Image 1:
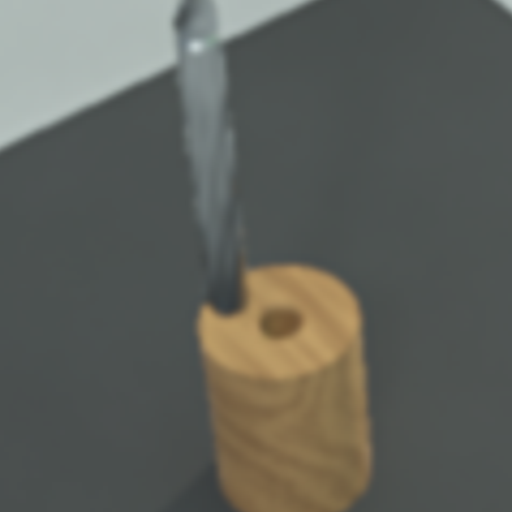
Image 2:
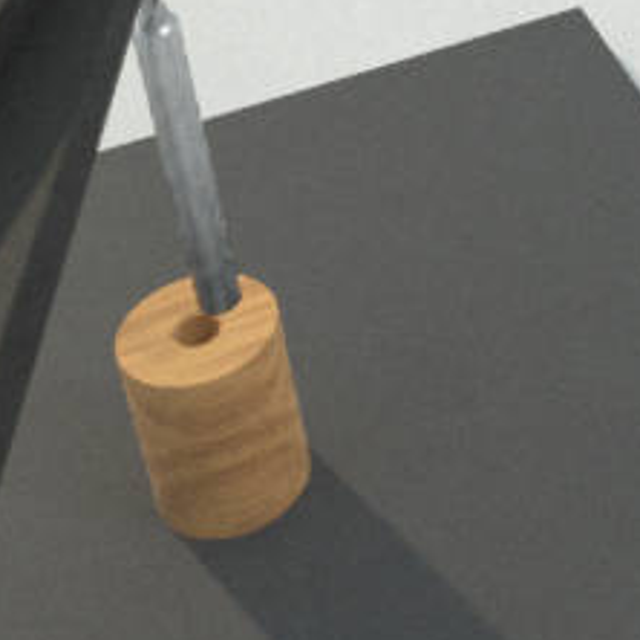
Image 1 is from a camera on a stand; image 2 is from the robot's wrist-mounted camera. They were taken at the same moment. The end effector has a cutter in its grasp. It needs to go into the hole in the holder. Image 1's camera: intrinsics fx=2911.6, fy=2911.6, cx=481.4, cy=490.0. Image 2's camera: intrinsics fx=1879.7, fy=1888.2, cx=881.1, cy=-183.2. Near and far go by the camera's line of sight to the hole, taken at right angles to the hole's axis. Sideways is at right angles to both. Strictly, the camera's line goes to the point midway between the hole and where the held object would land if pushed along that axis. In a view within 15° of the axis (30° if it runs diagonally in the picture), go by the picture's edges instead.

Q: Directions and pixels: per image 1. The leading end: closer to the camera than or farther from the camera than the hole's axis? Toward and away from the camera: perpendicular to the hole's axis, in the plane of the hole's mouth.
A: closer

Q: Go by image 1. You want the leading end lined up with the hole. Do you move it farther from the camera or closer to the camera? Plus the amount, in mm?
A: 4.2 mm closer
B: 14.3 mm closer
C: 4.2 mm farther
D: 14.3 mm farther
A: C
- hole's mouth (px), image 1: (279, 321)
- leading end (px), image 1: (229, 305)
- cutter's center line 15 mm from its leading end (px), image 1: (211, 159)
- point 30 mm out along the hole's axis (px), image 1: (247, 25)
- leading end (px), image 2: (220, 303)
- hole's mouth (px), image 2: (197, 328)
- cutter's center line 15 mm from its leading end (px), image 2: (184, 152)
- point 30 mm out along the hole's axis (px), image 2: (123, 28)
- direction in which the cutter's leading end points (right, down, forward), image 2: [0.01, 0.87, 0.49]
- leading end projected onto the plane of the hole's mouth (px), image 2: (234, 362)
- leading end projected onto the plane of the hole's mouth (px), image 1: (236, 363)
